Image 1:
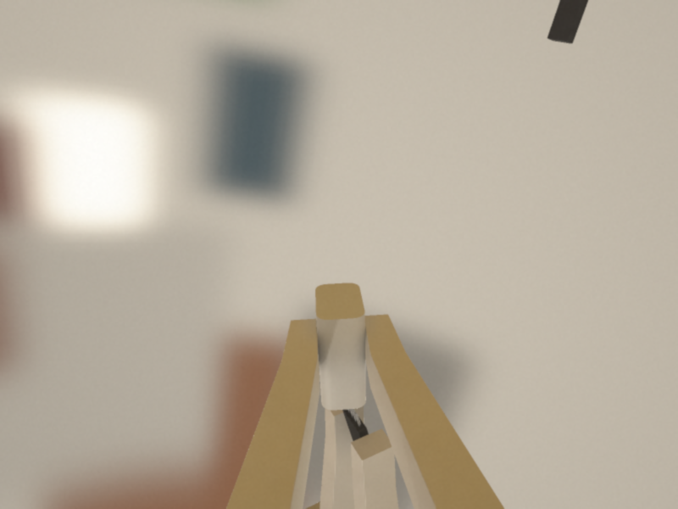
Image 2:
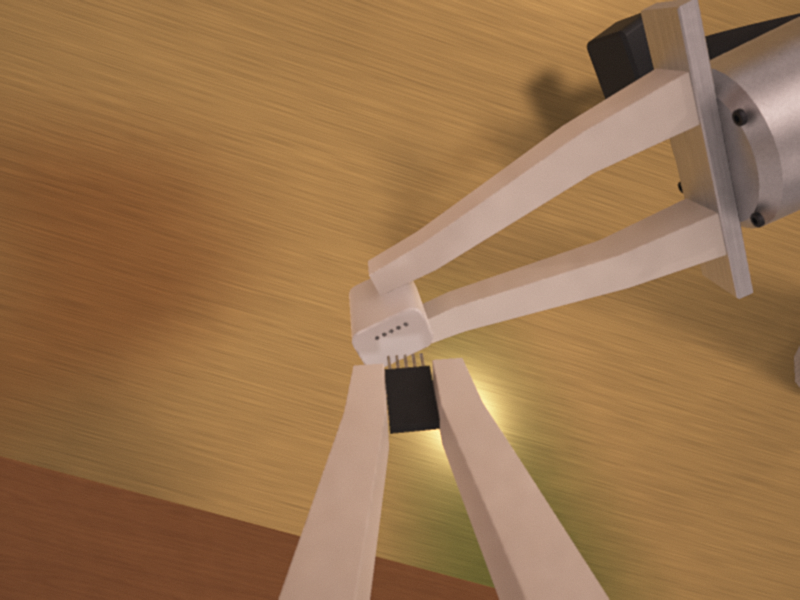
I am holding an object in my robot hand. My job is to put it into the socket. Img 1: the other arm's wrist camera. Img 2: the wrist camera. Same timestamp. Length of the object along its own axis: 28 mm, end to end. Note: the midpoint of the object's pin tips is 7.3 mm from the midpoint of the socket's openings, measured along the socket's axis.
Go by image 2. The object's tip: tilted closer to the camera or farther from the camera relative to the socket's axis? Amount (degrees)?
Closer, 13.1°
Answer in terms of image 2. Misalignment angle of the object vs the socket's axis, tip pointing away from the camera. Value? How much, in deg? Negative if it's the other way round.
-13.1
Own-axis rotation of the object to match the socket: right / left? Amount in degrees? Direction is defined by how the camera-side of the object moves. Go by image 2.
Left, 22.7°
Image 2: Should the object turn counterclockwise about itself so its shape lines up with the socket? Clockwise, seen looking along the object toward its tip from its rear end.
Yes
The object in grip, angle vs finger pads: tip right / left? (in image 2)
Left
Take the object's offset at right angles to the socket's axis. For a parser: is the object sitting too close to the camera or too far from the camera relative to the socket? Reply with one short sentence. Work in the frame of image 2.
It is too far from the camera.
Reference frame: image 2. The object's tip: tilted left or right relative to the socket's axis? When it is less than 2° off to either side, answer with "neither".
Right
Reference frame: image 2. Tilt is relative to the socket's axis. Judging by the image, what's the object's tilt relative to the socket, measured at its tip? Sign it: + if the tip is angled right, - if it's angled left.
3.4°
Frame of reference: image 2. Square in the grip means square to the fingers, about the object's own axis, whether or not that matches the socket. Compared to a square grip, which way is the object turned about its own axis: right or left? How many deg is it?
Right, 0.5°
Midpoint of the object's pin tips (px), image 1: (350, 405)
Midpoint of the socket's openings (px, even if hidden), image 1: (333, 389)
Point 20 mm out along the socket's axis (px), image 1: (335, 430)
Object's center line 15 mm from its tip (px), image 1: (358, 431)
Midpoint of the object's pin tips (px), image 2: (404, 355)
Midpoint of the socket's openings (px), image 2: (391, 331)
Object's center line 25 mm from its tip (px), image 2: (413, 419)
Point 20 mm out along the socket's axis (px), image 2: (398, 364)
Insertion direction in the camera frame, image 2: [-0.12, -0.42, 0.90]
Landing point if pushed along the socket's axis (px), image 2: (402, 343)
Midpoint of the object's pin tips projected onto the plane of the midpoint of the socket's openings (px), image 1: (349, 390)
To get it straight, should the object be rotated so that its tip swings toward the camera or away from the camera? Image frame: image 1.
Away from the camera
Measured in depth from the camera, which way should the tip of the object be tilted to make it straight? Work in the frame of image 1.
Away from the camera
